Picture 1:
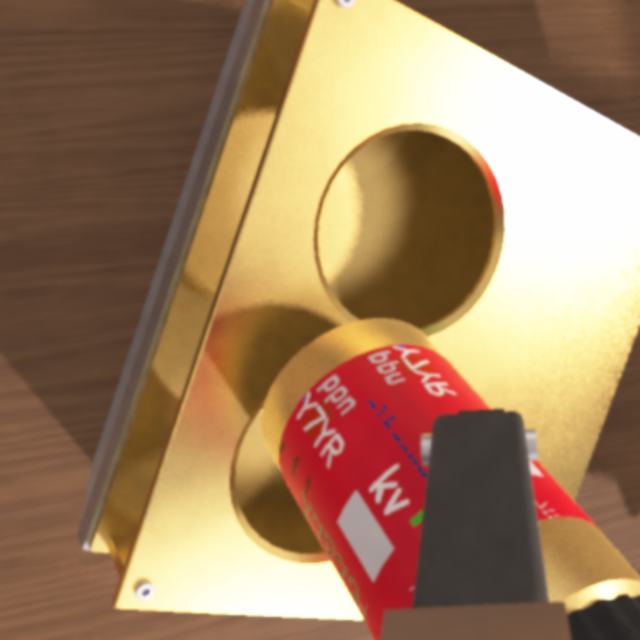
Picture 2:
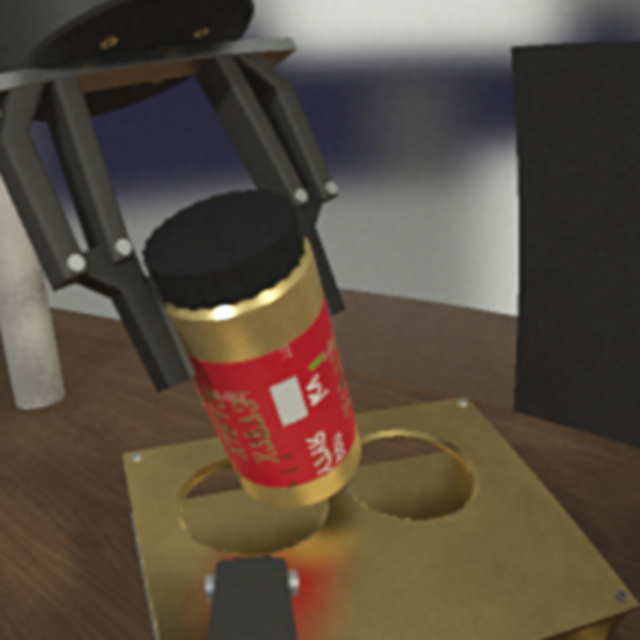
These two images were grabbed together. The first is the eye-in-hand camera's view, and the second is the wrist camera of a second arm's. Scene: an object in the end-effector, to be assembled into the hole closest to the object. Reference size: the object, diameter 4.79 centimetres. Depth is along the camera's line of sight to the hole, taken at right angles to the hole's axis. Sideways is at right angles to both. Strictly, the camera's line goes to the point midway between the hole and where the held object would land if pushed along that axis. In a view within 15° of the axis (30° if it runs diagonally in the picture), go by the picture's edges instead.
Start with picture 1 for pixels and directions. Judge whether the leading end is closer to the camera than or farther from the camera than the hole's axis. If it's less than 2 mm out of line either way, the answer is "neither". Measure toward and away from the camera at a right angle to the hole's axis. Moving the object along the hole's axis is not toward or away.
Closer
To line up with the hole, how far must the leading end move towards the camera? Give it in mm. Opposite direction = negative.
-15.6
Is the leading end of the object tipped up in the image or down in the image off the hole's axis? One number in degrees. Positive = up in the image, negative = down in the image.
12
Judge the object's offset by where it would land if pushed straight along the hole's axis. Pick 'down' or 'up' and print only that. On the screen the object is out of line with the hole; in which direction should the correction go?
down
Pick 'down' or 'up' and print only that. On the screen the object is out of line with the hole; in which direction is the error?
up
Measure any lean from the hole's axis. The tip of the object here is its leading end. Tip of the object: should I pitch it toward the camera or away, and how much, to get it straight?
Away, 13°
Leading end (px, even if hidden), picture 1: [351, 395]
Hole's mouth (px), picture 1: [336, 464]
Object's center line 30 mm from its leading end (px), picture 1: [406, 472]
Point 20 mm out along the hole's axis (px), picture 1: [369, 494]
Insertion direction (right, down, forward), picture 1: [-0.54, -0.24, 0.81]
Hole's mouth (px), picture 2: [252, 501]
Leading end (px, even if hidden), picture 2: [299, 459]
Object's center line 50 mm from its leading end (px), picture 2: [265, 362]
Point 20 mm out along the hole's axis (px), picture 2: [250, 458]
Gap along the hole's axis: 9.5 mm
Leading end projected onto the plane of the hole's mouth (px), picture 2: [299, 478]
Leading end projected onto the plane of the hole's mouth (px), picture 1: [335, 384]
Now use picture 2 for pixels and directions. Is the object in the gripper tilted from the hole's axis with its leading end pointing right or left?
Right
